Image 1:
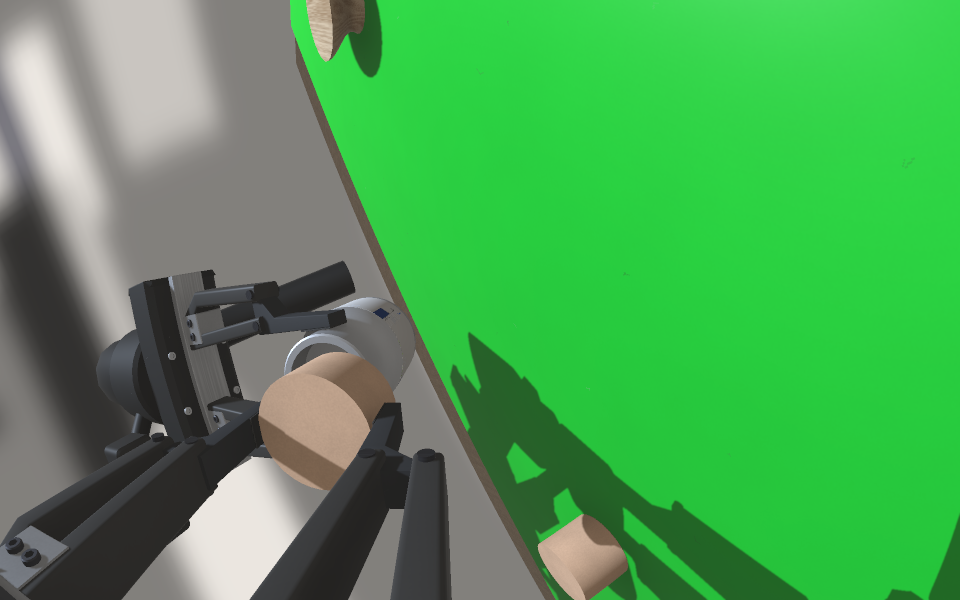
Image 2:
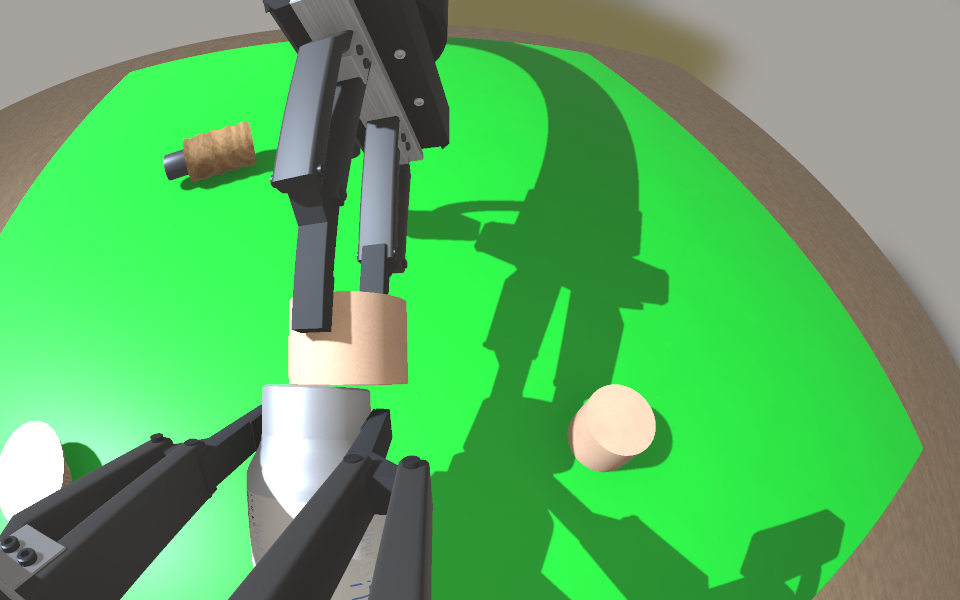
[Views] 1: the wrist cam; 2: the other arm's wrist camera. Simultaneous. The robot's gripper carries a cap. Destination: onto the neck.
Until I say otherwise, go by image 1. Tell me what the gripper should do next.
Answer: Swing the cap's rear end 5° right, pivoting on its leading end. Move the cap 0.78 cm left and 0.89 cm up in the image. Then push it straight on.

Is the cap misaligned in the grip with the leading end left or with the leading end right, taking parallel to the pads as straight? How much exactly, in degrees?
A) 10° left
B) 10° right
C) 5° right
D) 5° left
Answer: C
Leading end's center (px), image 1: (344, 404)
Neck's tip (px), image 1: (326, 381)
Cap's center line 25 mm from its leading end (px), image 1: (318, 429)
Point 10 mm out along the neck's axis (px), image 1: (317, 389)
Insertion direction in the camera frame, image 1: [0.01, -0.13, 0.99]
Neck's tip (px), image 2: (316, 388)
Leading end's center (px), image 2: (348, 384)
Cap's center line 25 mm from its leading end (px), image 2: (347, 316)
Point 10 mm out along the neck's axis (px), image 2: (317, 360)
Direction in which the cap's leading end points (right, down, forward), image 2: [0.04, 0.99, -0.16]
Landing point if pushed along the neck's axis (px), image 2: (348, 389)
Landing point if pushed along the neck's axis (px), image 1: (346, 403)

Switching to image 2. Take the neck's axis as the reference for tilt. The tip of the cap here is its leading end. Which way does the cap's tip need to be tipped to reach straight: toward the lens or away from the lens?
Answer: Toward the lens, by 4°.
